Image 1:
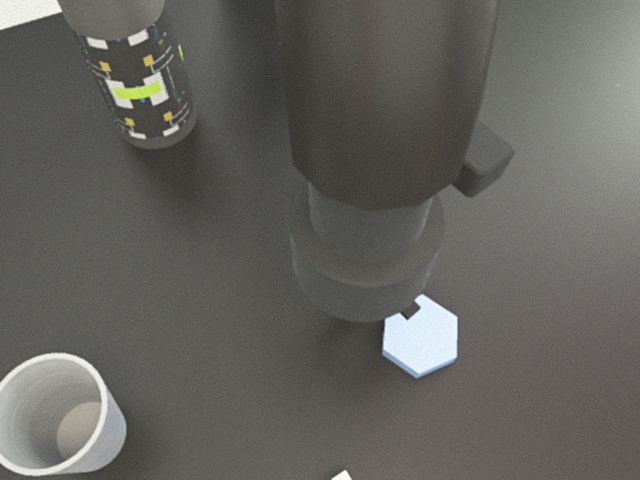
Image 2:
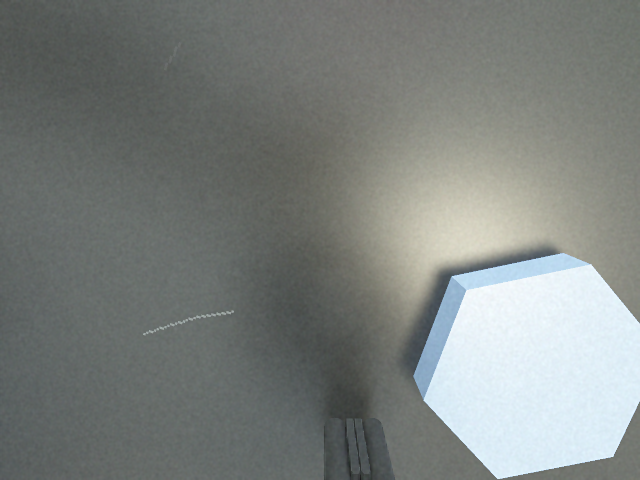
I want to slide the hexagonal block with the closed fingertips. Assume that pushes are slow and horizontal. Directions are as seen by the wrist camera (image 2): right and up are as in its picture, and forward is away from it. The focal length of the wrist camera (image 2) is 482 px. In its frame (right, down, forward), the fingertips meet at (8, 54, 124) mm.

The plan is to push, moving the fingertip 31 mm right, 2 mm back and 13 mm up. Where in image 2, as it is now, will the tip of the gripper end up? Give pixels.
(476, 398)

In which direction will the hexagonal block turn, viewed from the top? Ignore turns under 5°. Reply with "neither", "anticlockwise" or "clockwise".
neither

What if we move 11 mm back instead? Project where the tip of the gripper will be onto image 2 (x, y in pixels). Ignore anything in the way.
(355, 467)
